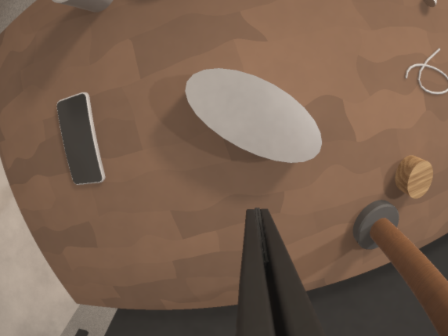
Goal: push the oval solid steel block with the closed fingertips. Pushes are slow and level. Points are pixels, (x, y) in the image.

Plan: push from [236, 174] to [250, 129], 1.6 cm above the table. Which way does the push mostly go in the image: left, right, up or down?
up

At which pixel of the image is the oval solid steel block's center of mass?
[255, 115]

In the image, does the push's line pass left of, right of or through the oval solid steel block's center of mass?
Through it

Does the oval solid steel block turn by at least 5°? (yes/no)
no
